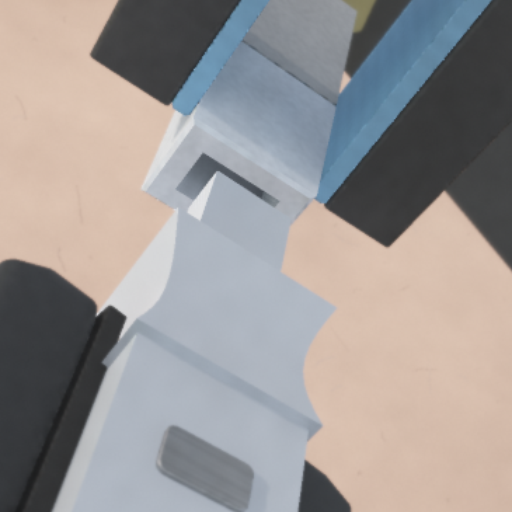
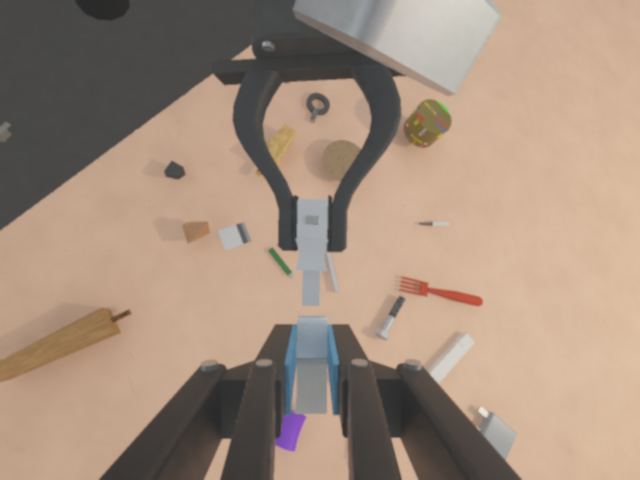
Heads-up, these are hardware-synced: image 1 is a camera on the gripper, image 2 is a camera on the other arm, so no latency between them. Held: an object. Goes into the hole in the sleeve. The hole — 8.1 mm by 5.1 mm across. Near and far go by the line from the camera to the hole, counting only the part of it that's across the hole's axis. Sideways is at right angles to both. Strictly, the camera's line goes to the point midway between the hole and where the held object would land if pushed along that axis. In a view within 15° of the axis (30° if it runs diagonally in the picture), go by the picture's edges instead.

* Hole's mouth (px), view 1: [227, 195]
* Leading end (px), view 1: [240, 211]
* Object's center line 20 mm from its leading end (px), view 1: [201, 354]
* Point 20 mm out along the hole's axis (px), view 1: [179, 342]
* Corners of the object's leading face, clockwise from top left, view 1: [217, 169], [291, 217], [262, 251], [189, 205]
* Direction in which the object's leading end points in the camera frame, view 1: [0.00, -0.61, 0.79]
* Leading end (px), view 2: [310, 304]
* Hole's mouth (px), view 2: [312, 316]
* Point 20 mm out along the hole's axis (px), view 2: [312, 270]
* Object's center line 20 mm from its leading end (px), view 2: [311, 258]
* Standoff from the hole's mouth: 0.0054 m
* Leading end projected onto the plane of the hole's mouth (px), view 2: [310, 317]
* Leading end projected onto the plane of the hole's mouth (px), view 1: [251, 176]

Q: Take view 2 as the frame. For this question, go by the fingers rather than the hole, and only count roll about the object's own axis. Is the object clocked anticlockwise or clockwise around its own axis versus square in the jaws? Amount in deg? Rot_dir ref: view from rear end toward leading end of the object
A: 9° anticlockwise

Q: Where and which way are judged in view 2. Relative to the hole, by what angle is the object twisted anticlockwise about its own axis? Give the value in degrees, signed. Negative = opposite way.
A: -1

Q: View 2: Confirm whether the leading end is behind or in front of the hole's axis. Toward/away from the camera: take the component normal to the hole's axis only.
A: In front

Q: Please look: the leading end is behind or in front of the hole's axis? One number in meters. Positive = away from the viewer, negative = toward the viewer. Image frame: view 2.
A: -0.0031

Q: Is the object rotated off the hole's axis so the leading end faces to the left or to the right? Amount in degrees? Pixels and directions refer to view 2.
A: 1° left

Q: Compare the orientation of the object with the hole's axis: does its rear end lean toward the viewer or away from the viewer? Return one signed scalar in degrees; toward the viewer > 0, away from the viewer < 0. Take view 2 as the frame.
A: 6

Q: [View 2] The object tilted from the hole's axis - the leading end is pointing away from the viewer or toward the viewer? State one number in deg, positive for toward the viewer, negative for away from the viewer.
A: -6

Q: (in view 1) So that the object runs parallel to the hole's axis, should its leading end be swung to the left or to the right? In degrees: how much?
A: 1° right
